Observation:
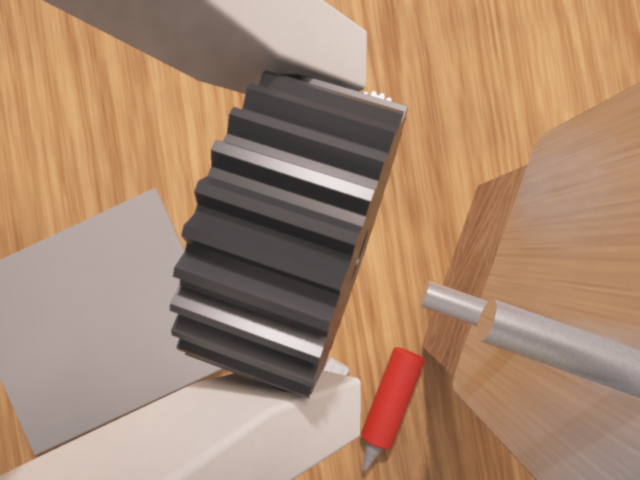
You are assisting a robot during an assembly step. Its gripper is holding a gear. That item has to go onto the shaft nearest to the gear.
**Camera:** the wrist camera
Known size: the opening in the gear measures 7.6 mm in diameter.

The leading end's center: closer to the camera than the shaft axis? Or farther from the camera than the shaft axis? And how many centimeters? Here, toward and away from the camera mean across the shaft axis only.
Closer, 0.4 cm

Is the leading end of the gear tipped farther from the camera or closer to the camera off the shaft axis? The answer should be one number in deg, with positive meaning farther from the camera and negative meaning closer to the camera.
-6

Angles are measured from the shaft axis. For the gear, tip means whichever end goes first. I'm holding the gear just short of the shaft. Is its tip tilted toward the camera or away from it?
Toward the camera.

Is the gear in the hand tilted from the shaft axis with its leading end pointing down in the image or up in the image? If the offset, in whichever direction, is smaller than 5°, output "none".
none

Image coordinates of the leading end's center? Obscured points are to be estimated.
[360, 254]

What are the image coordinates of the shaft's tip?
[486, 320]

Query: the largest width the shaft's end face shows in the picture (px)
44 px

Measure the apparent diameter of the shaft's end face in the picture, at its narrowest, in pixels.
15 px

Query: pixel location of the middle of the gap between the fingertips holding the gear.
[320, 234]

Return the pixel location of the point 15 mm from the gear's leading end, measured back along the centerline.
[261, 221]

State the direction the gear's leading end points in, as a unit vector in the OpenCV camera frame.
[0.94, 0.32, -0.12]

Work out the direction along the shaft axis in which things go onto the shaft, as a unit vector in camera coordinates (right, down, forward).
[0.94, 0.33, -0.02]

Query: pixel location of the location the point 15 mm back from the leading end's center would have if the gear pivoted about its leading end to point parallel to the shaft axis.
[260, 219]

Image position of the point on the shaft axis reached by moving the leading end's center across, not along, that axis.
[351, 272]

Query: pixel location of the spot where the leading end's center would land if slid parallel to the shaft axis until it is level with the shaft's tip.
[501, 304]

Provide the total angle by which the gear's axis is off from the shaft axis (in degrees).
6°
